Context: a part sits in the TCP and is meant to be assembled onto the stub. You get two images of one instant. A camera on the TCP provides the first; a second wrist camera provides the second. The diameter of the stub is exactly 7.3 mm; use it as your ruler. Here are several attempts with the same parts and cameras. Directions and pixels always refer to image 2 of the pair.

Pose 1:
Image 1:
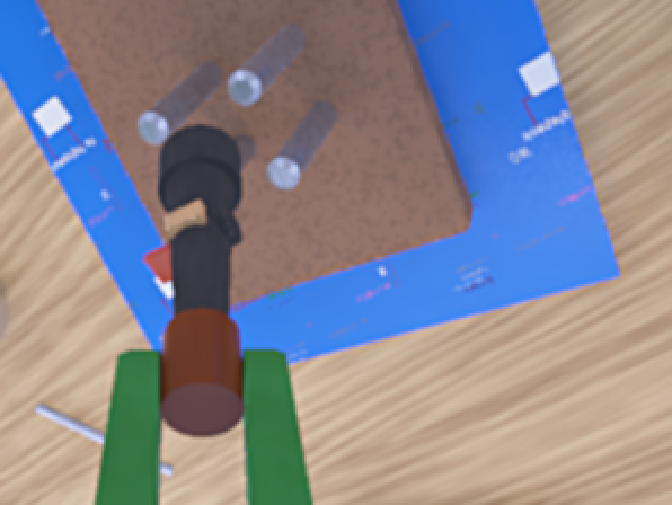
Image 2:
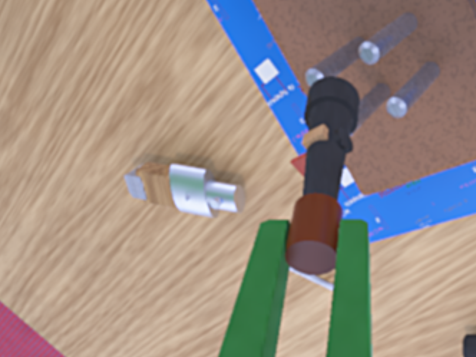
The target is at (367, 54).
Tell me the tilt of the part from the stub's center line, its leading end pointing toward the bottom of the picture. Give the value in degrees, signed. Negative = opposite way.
-13

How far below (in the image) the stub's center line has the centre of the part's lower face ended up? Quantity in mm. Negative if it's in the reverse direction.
5.5
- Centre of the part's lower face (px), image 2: (333, 98)

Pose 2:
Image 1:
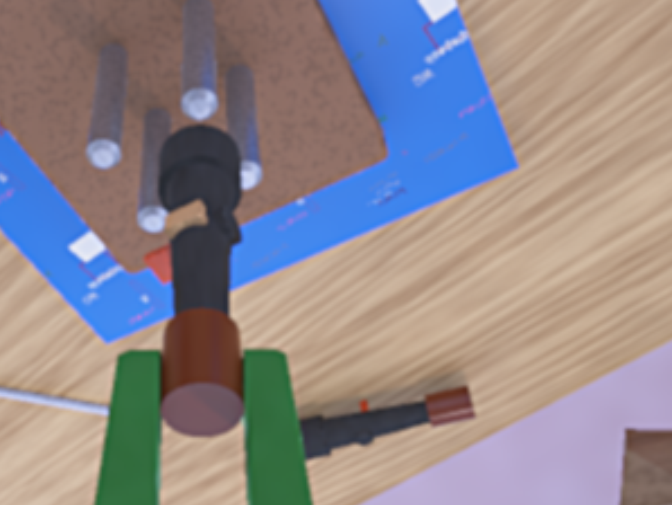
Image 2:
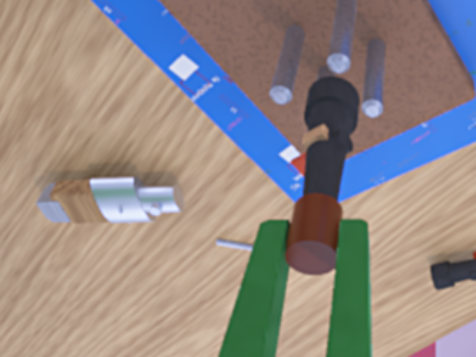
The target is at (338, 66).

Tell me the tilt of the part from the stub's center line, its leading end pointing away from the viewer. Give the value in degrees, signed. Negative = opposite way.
0

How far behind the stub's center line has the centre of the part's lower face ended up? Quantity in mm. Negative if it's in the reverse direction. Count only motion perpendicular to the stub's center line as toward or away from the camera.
0.0
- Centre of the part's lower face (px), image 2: (333, 98)

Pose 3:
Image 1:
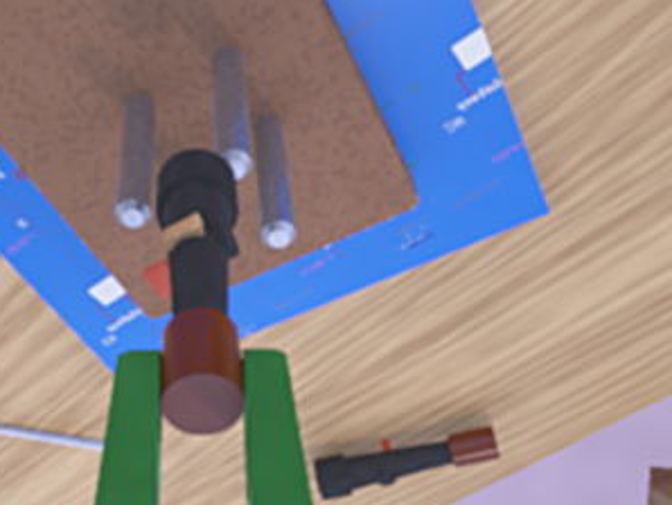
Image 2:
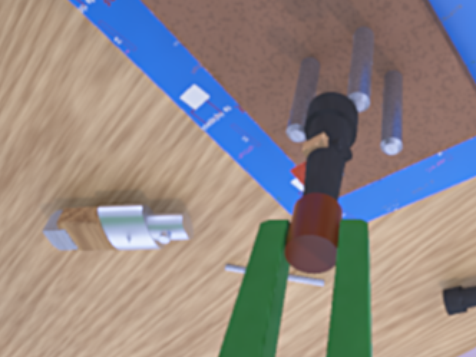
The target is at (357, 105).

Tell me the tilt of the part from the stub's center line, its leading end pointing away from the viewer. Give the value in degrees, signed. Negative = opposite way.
6

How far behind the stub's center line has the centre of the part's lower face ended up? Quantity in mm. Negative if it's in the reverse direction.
2.0
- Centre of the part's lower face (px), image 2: (333, 114)
